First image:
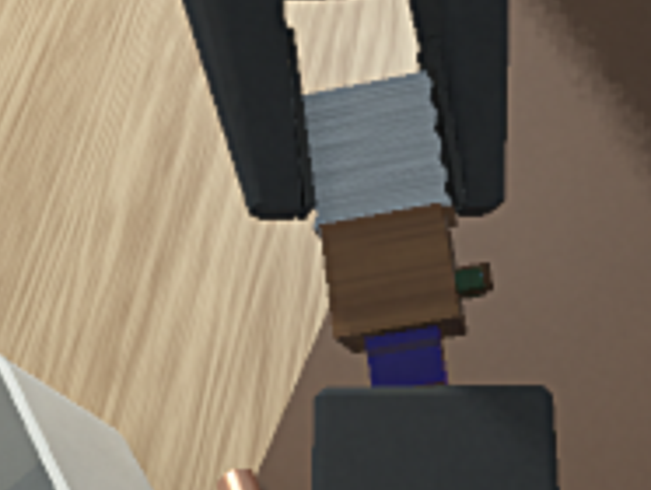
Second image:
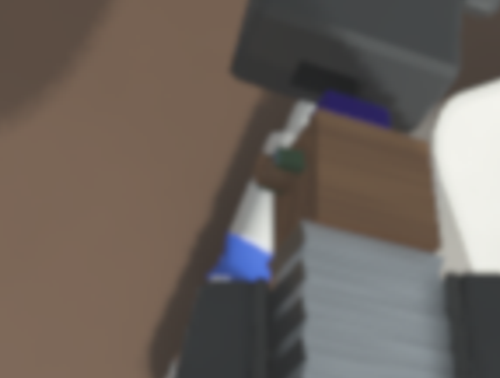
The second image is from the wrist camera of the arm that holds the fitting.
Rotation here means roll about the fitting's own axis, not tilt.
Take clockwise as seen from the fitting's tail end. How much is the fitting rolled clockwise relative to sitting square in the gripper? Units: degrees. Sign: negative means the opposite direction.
+28
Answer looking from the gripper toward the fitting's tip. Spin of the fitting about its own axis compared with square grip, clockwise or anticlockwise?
clockwise
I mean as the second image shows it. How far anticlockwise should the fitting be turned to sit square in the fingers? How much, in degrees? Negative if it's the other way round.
+28
